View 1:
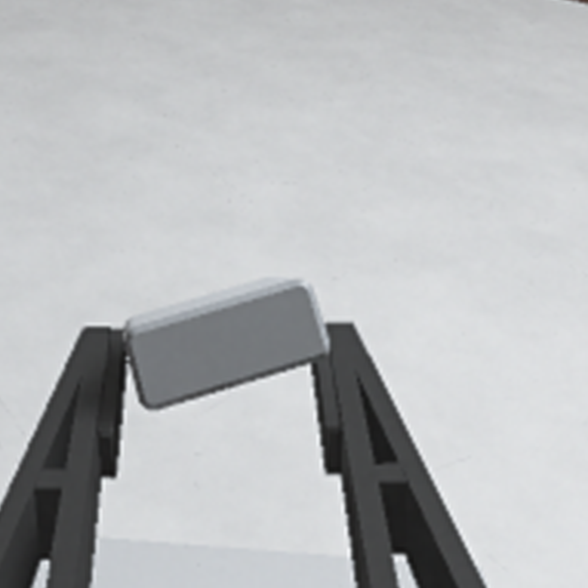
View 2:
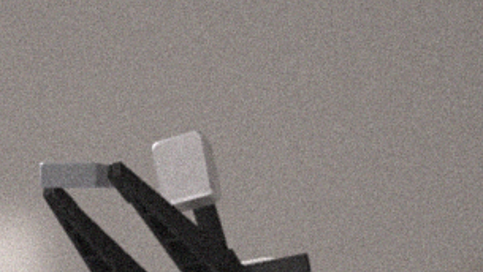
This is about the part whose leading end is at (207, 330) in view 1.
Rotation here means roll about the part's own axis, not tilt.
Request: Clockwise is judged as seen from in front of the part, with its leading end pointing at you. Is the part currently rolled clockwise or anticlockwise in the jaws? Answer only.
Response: clockwise
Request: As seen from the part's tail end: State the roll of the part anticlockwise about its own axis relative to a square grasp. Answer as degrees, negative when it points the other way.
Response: +15
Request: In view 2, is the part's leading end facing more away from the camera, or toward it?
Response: toward
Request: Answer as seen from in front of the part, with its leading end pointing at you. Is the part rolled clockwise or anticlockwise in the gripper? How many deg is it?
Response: 15° clockwise
